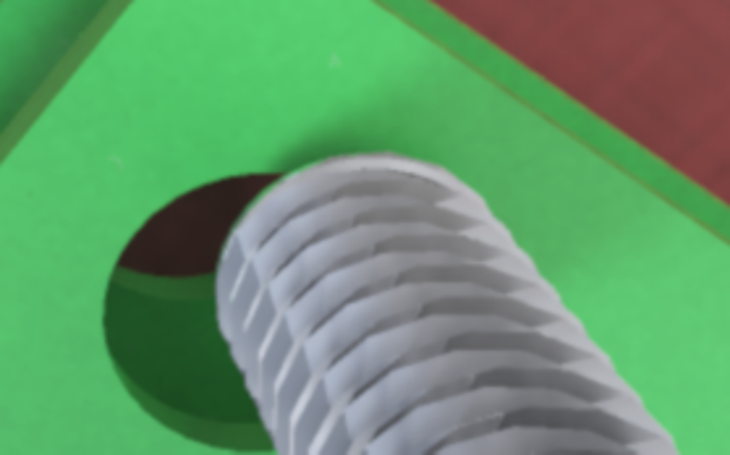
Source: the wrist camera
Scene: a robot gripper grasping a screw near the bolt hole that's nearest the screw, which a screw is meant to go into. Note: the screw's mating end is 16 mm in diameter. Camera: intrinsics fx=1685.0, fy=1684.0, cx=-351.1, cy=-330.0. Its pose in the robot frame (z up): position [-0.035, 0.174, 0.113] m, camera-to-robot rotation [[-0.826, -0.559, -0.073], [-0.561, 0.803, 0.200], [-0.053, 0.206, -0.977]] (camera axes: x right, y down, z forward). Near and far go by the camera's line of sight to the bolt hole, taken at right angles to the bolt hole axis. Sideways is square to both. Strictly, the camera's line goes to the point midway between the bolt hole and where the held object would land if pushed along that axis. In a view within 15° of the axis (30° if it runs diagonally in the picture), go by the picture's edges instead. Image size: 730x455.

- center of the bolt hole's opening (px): [260, 314]
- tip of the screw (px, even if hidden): [358, 277]
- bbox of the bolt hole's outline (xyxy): [102, 172, 420, 452]
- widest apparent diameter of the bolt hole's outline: 318 px
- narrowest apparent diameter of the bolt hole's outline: 278 px
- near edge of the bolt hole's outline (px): [187, 190]
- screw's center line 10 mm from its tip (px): [430, 396]
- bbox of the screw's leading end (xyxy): [222, 156, 495, 394]
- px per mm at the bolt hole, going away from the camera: 16.4
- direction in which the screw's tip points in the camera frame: [0.06, -0.23, 0.97]
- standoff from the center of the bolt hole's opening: 1.3 mm
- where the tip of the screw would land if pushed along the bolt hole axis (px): [349, 263]

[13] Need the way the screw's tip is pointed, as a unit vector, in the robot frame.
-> [0.01, -0.02, -1.00]

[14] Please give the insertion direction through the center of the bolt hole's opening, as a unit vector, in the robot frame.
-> [0.00, 0.00, -1.00]

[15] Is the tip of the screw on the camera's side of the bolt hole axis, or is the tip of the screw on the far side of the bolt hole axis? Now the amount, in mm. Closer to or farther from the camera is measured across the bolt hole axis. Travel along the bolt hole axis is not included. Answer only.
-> 0.4 mm to the camera's side

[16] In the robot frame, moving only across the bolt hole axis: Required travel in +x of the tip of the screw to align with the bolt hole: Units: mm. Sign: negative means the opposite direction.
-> 1.9

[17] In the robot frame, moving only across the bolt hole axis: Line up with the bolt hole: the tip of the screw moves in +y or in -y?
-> +y

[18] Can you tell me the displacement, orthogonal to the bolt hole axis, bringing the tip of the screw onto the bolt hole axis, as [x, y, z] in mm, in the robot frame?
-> [1.9, 5.3, 0.0]

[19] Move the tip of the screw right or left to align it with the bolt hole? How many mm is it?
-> 5.6 mm left
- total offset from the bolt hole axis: 5.6 mm
